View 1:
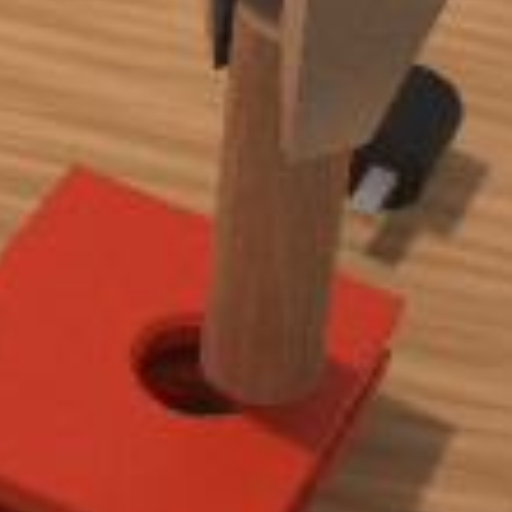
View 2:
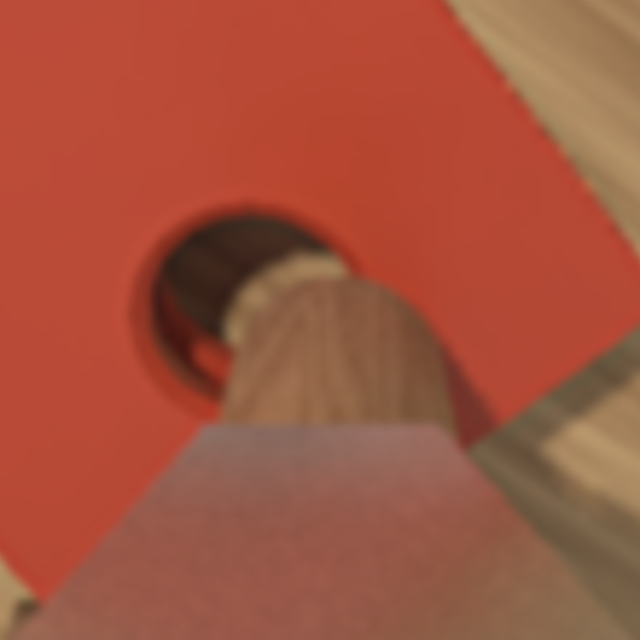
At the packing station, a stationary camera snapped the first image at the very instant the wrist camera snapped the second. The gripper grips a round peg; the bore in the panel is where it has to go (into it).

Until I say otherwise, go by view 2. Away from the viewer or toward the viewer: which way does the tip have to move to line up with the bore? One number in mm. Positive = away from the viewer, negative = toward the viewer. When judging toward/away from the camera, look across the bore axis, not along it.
-5.8

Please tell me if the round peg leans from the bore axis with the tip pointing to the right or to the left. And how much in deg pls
Right, 2°

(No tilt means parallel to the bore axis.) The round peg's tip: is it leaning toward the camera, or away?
away

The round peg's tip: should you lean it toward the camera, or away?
toward

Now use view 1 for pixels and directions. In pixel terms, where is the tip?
x=261, y=362

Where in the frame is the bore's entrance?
x=200, y=363

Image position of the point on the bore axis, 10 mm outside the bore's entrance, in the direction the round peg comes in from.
x=206, y=328

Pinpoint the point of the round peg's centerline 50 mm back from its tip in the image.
x=284, y=165

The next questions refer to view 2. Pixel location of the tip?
x=338, y=376

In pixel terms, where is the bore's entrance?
x=250, y=319

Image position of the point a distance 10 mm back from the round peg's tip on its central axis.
x=337, y=402

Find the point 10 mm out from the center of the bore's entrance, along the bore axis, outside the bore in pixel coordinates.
x=247, y=349

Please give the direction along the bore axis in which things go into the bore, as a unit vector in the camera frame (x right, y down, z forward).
[0.00, -0.21, 0.98]

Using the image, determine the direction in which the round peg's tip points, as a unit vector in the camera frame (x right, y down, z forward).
[0.02, -0.13, 0.99]

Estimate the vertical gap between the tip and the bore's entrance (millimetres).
2.8 mm

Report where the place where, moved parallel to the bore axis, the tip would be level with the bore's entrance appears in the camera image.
x=337, y=367

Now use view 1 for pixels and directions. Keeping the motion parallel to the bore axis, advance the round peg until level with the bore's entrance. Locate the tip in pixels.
x=259, y=371

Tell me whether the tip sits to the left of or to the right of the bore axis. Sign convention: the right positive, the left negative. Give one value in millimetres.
+12.1

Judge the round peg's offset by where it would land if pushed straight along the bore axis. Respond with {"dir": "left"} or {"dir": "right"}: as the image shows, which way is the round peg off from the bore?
{"dir": "right"}
